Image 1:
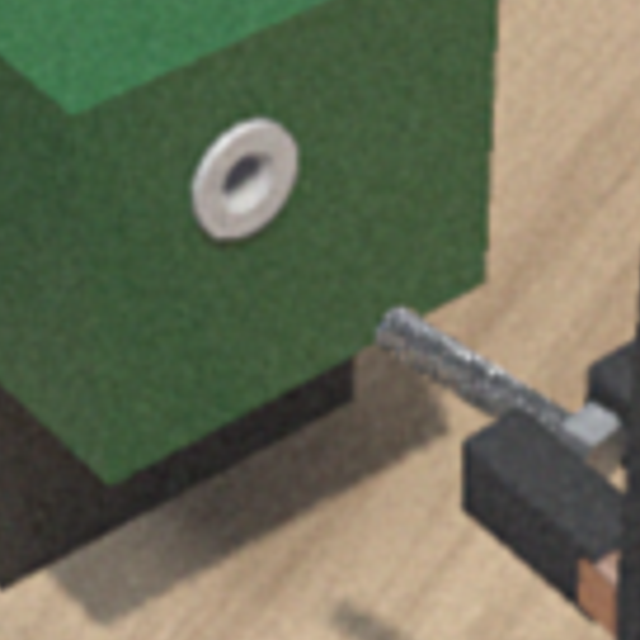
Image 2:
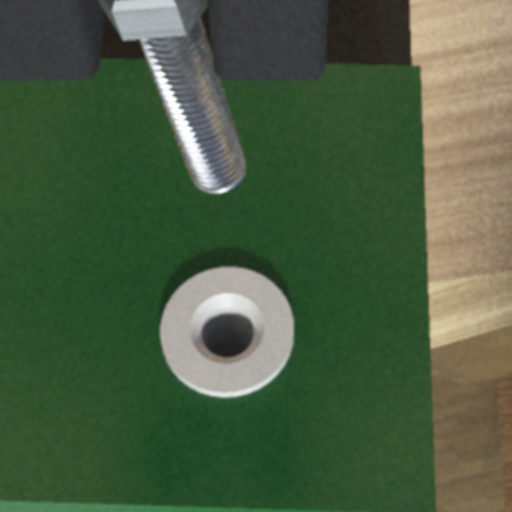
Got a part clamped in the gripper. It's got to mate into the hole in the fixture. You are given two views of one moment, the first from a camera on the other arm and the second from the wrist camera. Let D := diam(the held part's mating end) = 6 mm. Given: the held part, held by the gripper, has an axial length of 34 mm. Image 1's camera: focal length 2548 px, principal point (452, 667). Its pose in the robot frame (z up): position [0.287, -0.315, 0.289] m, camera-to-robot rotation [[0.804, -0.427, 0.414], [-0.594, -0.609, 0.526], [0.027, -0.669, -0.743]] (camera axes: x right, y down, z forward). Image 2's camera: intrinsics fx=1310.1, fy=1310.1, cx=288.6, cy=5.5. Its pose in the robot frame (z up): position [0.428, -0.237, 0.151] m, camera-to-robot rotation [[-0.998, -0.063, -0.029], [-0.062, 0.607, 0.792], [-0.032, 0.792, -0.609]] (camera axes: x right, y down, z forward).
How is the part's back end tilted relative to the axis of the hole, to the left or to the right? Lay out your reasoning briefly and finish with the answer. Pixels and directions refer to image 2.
Leading end at (218, 170)
20 mm back along its center line: (180, 59)
If it were straight, that would be at (207, 58)
The difference has a component of 27.1 px to the left
At about 10.9 px/mm, that's 27.1 / 10.9 = 2.5 mm
Its back end leans asin(2.5 / 20) = 7° that way, so its leading end points to the right
Answer: Left
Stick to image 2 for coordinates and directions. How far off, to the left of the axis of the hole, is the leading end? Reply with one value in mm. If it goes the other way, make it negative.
-0.8
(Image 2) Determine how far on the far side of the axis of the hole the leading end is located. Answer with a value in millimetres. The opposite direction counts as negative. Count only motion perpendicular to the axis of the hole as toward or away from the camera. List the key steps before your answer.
Image 2: leading end at (218, 170), hole at (227, 327)
Image 1: leading end at (392, 327), hole at (248, 182)
Let g be the gap along the axis, d the offset away from image 2's camera, and s the offset to the right in image 2
s ≈ 0.8 mm
In image 2 it looks 16.0 mm out along the axis: 0.41 g + 0.91 d - 0.01 s = 16.0
In image 1 it looks 24.7 mm out along the axis: 0.76 g + 0.57 d - 0.31 s = 24.7
Solving: g = 29.7 mm, d = 4.2 mm
Answer: 4.2
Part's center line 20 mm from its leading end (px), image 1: (512, 403)
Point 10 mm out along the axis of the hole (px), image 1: (296, 220)
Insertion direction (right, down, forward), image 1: [-0.65, -0.58, 0.50]
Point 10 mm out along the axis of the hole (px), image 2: (223, 291)
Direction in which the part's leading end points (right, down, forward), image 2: [0.13, 0.61, 0.78]
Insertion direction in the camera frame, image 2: [0.01, 0.61, 0.79]
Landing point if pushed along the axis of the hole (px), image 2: (230, 293)
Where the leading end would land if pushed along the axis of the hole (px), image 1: (248, 210)
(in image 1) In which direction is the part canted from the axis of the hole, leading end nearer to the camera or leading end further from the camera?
Nearer
